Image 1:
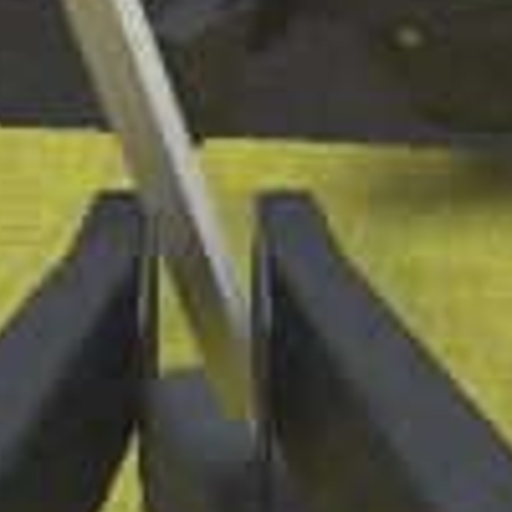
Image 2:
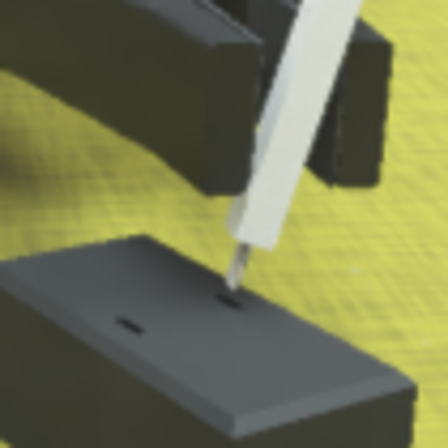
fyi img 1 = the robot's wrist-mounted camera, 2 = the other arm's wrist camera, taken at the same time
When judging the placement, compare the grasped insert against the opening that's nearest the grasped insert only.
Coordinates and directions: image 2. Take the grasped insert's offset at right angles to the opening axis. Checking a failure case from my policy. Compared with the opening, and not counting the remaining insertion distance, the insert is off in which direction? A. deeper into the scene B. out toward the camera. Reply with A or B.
B
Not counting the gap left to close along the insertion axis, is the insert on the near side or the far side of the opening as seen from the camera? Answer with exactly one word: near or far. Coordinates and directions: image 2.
near
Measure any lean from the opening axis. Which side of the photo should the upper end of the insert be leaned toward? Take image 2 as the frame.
The left.
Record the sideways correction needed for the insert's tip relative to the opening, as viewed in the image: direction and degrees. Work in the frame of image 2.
Right, 16°
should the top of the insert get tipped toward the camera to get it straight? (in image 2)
yes
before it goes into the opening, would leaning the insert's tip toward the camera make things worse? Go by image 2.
yes
